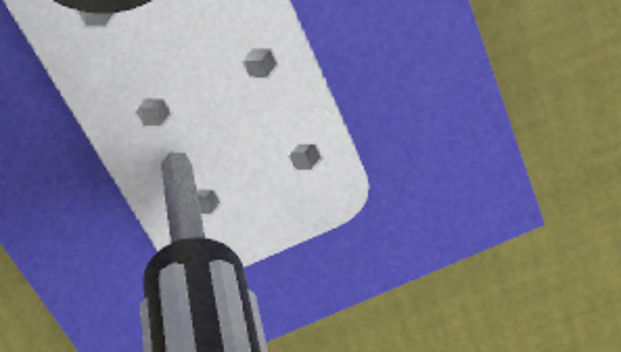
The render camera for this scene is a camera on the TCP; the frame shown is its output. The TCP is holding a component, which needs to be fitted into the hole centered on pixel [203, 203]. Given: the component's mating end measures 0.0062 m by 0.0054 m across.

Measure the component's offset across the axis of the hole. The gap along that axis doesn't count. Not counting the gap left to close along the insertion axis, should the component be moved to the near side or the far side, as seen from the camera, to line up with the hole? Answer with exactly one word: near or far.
far
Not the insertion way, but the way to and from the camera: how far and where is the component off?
11 mm too close to the camera
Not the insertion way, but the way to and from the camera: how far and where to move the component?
11 mm farther from the camera
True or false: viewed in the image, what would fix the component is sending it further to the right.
True
